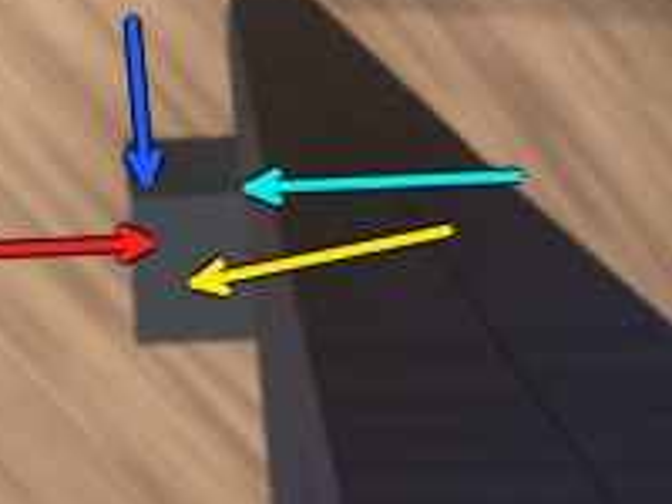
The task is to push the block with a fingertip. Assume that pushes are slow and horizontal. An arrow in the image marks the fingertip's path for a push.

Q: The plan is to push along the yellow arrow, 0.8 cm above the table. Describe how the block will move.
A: It slides, and turns clockwise by about 30° (seen from above).
